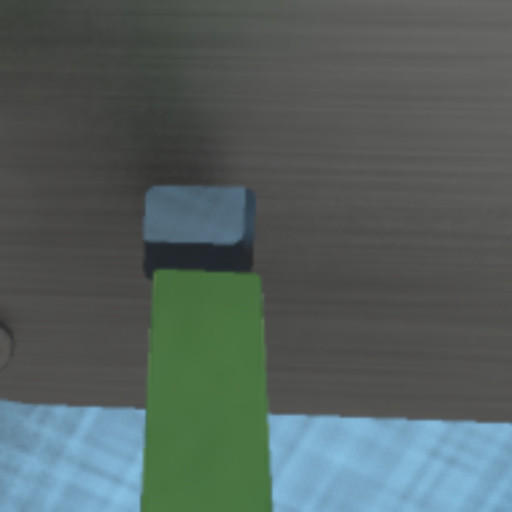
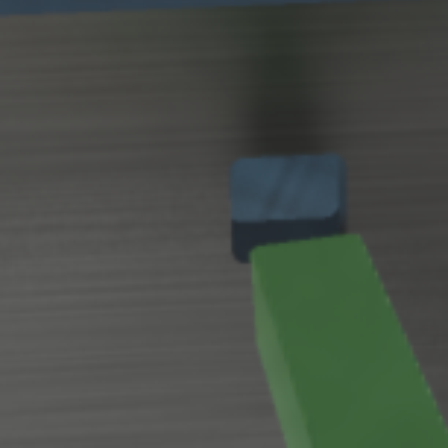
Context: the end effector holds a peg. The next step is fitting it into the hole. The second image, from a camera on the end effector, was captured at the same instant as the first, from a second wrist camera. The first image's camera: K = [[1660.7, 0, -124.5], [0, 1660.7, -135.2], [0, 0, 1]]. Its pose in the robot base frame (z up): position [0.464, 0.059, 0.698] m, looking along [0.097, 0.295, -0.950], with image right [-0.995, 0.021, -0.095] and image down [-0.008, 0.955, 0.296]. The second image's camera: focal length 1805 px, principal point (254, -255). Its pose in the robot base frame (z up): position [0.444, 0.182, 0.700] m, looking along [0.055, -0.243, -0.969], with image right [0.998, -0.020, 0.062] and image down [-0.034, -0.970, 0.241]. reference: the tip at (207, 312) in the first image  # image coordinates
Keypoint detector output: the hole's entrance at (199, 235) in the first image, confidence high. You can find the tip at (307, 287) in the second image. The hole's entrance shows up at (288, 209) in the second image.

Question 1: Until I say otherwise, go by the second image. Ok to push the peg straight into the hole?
No. Tilt the peg's rear end 6° to the left, pivoting on its tip. Twist it 2° clockwise, as seen from its rear end. Then slide it straight in.

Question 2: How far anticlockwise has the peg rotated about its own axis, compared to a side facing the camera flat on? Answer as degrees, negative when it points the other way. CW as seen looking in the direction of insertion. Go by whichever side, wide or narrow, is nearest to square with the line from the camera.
-15
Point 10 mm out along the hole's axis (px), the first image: (212, 310)
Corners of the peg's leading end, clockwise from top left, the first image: (160, 271), (253, 276), (252, 353), (161, 348)
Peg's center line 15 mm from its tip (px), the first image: (206, 458)
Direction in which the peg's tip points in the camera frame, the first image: [0.19, -0.32, 0.93]
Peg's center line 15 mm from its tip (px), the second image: (357, 422)
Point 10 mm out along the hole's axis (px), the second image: (301, 286)
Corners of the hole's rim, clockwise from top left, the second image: (229, 158), (346, 153), (347, 258), (232, 264)
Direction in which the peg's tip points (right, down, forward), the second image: [-0.15, -0.21, 0.97]
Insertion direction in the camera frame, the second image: [-0.06, -0.24, 0.97]
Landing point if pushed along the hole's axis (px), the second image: (294, 208)
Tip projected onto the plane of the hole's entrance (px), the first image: (193, 235)

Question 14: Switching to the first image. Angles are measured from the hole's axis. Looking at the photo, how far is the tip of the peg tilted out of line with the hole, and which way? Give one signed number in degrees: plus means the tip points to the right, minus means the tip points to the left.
6°

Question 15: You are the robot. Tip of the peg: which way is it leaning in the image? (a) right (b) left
a
